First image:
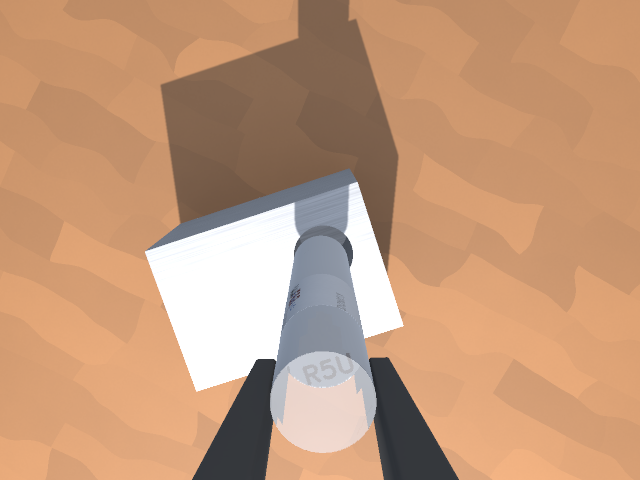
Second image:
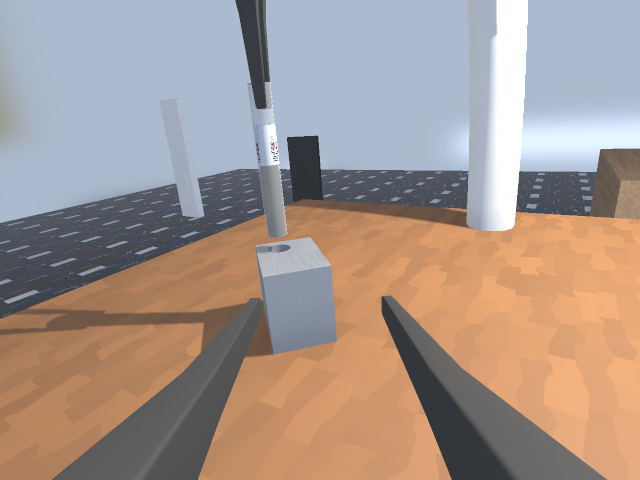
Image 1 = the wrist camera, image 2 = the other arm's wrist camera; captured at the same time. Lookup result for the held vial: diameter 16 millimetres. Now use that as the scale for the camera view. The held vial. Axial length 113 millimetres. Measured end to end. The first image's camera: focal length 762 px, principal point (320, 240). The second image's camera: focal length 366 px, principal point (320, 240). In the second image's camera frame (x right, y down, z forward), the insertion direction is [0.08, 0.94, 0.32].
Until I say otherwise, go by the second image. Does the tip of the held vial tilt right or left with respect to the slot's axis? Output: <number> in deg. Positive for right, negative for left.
0

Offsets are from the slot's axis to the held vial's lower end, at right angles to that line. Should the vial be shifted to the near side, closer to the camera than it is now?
No

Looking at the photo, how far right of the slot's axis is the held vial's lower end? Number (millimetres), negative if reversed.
-0.2

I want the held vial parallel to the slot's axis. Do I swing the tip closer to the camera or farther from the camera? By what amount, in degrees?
0°

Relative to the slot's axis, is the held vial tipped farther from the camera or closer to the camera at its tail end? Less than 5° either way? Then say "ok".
ok

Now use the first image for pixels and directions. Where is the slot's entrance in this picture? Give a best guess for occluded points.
(323, 254)

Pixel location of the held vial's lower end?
(320, 261)

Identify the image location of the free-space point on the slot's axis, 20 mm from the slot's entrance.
(323, 267)

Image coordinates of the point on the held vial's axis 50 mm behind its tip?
(321, 302)

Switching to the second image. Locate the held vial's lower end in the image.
(277, 235)

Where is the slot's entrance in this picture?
(279, 248)

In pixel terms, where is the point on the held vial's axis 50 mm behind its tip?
(269, 173)

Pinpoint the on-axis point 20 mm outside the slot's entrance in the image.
(276, 224)

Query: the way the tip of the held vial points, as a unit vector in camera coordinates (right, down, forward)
[0.08, 0.94, 0.32]

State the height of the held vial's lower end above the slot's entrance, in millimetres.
11.2 mm

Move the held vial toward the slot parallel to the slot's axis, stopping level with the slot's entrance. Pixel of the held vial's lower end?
(279, 248)

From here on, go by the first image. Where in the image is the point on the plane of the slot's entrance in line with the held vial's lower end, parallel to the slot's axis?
(320, 254)

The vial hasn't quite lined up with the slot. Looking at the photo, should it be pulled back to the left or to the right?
It should be pulled back to the right.

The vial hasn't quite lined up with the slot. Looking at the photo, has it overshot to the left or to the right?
It has overshot to the left.
